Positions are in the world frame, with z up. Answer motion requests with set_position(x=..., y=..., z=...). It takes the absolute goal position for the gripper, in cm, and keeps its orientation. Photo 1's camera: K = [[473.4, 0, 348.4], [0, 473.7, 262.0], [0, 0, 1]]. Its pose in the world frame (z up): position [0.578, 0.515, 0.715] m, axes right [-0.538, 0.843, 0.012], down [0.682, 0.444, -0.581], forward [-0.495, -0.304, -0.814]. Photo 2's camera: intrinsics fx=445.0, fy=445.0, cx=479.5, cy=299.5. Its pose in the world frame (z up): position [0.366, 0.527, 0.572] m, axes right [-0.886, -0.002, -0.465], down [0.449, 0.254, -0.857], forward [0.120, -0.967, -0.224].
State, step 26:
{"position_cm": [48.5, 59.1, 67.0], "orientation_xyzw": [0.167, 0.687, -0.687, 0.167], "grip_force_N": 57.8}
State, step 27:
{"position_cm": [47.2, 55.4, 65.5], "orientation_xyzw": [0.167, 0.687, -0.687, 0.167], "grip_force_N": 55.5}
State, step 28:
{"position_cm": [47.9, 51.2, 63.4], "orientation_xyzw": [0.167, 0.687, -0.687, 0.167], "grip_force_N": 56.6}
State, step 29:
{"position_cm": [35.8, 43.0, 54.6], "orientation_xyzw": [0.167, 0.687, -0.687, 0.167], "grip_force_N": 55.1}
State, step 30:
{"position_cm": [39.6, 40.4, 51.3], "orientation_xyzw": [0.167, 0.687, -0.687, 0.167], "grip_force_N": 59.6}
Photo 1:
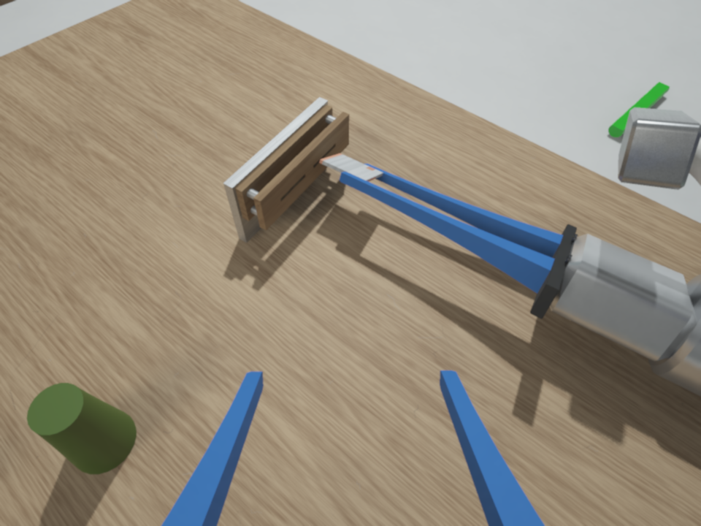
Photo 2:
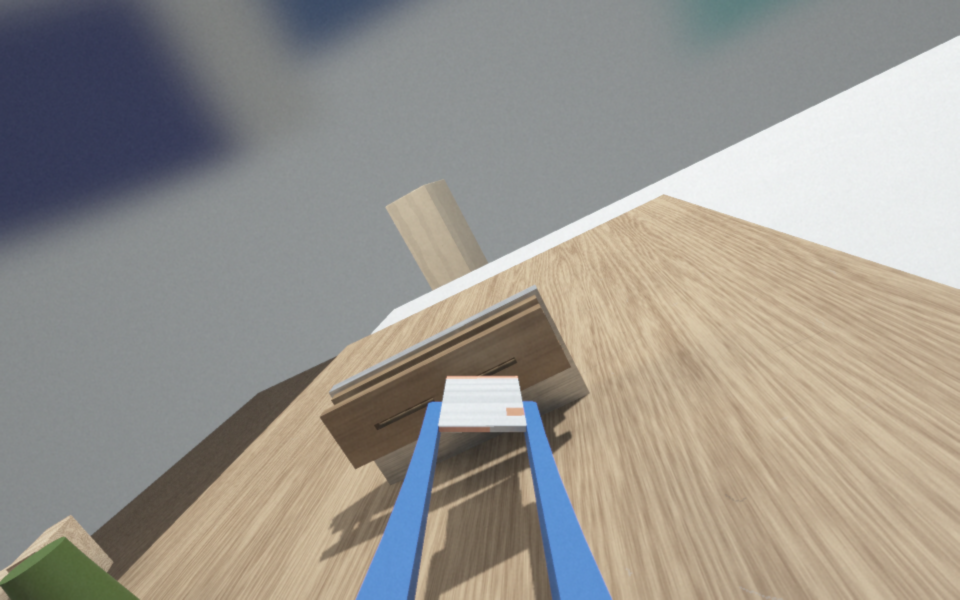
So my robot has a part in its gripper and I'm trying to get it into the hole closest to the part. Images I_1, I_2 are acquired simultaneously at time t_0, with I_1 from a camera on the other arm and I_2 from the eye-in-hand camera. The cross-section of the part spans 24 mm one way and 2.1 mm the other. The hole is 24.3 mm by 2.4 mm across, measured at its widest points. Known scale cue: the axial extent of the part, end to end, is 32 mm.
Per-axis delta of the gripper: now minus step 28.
[-8.3, -10.8, -12.1]
